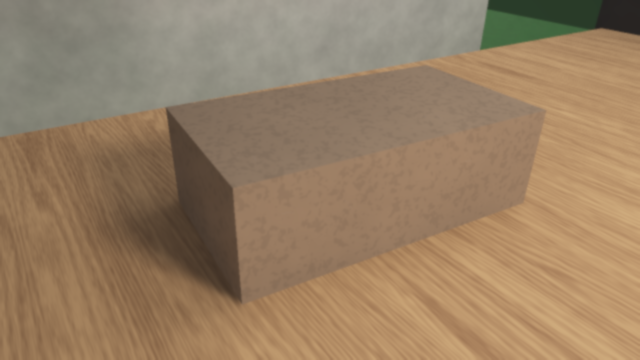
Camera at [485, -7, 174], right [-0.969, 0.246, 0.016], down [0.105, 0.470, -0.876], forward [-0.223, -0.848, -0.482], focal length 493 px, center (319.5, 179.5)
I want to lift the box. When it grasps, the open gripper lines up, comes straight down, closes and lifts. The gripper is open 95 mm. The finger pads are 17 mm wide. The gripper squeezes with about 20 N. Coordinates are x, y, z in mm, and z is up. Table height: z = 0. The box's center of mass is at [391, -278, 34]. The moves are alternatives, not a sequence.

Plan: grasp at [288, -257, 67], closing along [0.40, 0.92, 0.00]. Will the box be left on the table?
Yes.

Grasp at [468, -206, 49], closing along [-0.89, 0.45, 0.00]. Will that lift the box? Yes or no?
No
